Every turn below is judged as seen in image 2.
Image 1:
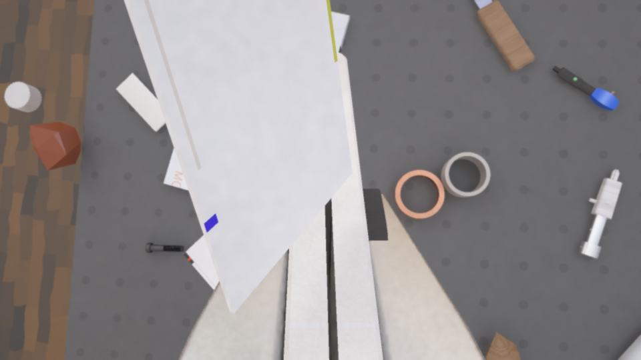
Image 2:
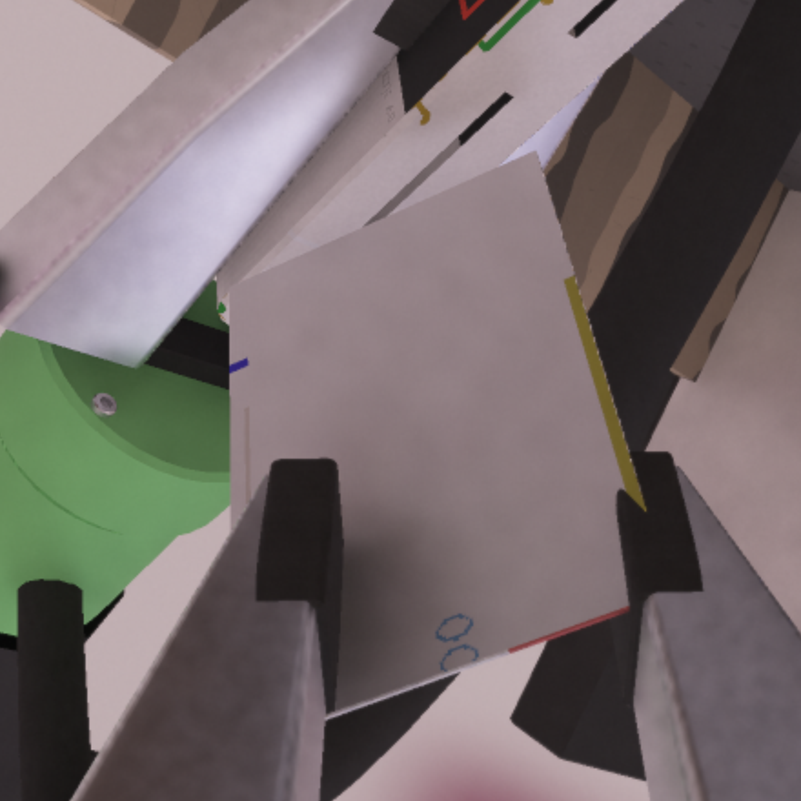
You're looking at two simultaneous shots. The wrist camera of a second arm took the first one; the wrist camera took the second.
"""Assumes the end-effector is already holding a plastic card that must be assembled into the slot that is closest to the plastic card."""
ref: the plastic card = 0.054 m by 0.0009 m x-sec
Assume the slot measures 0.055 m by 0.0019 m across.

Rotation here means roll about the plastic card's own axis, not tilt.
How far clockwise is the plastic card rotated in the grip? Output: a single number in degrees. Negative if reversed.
-23
